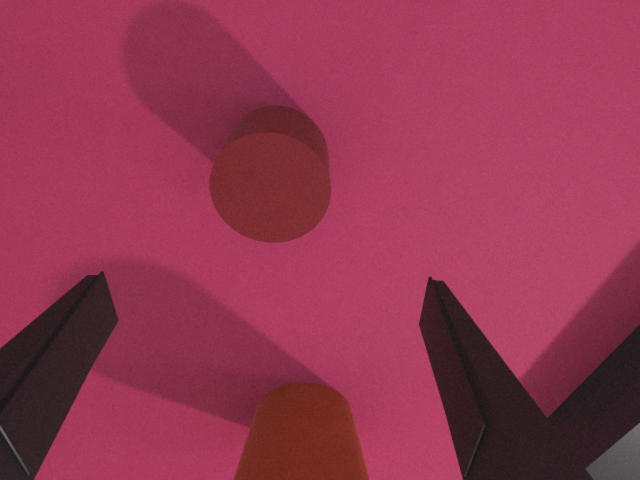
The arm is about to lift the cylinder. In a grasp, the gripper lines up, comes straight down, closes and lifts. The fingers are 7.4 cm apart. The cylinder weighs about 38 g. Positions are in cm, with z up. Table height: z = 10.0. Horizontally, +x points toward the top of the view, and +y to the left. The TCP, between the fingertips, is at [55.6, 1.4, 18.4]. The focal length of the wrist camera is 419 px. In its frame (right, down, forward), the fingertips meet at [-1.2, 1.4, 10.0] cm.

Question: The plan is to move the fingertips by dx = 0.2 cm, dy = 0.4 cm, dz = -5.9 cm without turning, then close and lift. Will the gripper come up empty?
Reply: No

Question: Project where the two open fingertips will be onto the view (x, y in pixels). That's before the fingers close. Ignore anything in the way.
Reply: [166, 183] and [375, 187]

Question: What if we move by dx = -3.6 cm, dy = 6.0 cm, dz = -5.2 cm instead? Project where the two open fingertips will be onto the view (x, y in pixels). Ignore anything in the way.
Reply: [37, 283] and [229, 286]

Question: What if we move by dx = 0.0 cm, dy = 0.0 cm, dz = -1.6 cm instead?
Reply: [136, 258] and [410, 263]

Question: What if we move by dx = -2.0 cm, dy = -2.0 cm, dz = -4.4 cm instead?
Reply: [236, 259] and [445, 263]

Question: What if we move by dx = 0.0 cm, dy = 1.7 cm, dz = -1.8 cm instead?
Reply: [75, 255] and [347, 259]
